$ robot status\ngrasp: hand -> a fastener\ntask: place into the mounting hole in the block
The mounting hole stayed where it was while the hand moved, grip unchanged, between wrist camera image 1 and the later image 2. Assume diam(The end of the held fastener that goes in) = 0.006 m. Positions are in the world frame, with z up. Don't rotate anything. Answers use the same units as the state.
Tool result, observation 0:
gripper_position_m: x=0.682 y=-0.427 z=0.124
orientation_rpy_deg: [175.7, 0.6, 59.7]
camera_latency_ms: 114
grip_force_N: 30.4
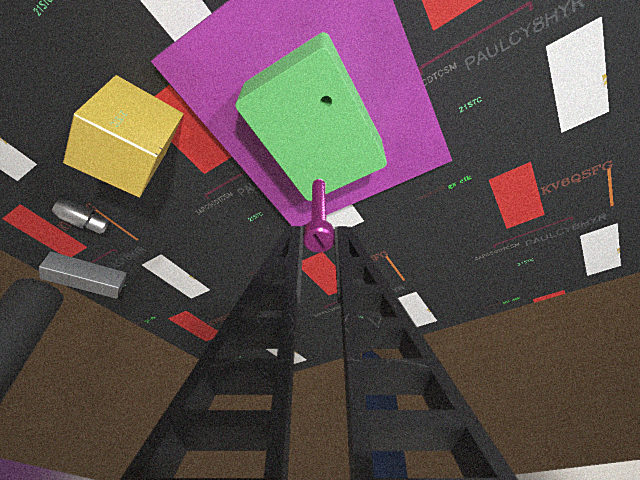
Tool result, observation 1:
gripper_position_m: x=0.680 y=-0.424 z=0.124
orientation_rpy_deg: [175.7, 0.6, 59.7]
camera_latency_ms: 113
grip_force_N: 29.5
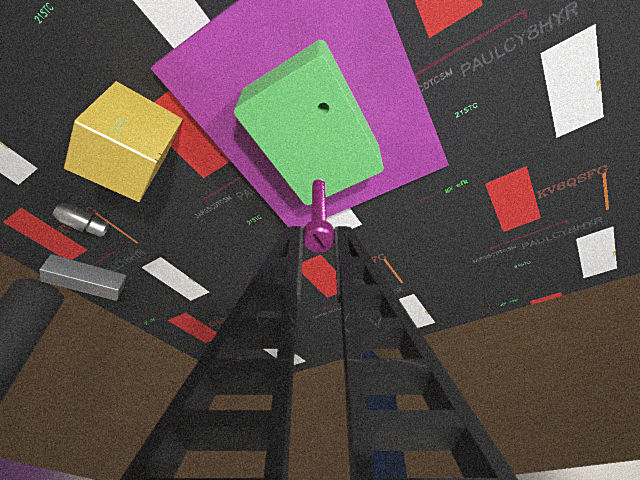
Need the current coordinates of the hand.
x=0.680 y=-0.424 z=0.124
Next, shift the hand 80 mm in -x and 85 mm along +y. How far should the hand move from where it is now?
x=-0.080 y=0.085 z=0.000
